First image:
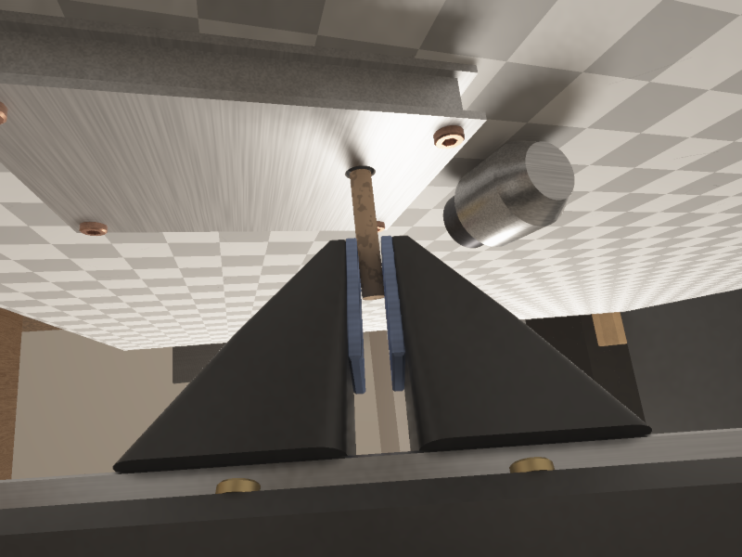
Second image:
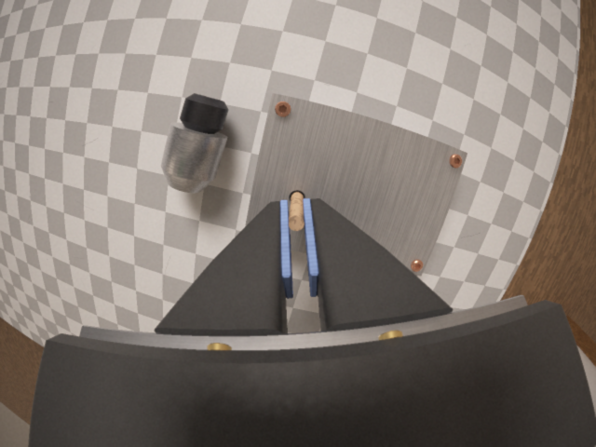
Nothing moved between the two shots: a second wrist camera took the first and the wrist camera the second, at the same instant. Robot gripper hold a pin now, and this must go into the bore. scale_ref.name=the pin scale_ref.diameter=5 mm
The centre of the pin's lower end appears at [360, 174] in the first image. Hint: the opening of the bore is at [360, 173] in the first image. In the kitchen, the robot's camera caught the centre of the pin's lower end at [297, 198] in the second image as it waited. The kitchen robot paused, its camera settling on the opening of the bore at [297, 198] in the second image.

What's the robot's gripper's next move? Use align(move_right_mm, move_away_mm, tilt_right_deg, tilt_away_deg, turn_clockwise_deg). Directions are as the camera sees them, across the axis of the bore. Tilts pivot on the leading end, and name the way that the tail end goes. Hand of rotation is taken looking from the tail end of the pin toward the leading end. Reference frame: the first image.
align(0.0, -0.2, 0, 0, 0)
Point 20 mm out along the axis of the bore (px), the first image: [369, 256]
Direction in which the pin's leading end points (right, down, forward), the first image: [-0.11, -0.97, 0.23]
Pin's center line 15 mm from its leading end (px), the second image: [296, 209]
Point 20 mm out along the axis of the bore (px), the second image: [296, 214]
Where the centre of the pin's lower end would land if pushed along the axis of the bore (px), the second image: [297, 198]
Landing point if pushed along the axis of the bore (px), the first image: [360, 173]
